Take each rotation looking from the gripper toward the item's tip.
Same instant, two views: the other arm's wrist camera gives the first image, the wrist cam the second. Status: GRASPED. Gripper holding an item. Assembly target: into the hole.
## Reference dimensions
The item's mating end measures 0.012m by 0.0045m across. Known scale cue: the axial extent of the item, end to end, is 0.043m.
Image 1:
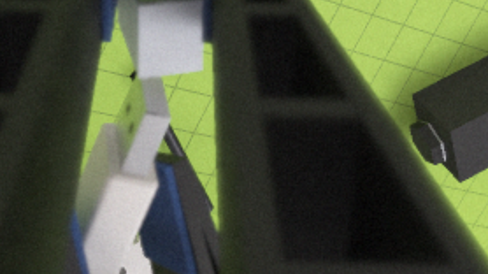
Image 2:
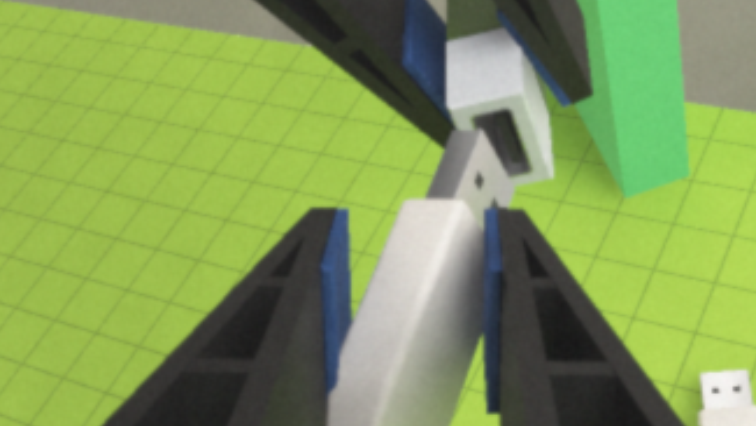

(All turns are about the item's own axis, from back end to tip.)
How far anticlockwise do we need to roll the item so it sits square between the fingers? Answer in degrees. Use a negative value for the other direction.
-24
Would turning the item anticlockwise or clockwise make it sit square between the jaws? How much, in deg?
24 deg clockwise
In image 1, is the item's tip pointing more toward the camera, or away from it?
toward
